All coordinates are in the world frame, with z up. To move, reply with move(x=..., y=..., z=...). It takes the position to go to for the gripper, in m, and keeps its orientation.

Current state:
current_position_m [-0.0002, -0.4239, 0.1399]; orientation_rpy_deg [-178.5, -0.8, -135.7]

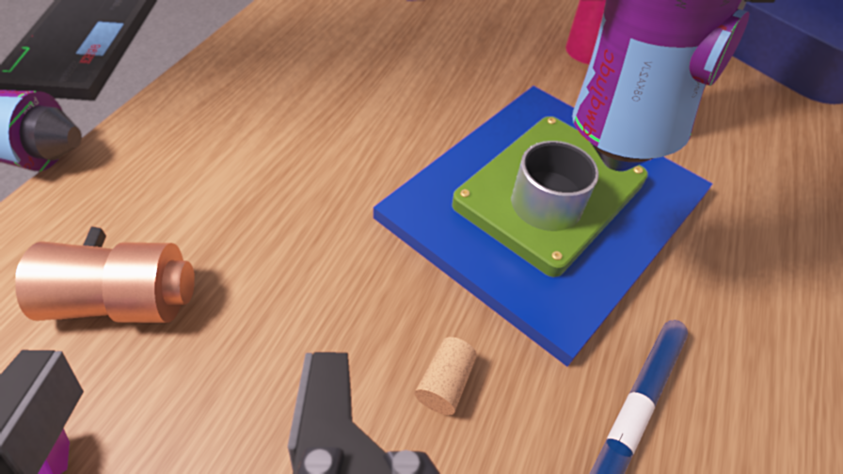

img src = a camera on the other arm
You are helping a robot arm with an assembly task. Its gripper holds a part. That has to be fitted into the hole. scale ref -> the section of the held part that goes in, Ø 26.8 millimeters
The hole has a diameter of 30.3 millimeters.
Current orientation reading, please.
[-178.5, -0.8, -135.7]
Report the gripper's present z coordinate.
0.1399
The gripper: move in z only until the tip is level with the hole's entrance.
move(x=-0.0002, y=-0.4239, z=0.1099)
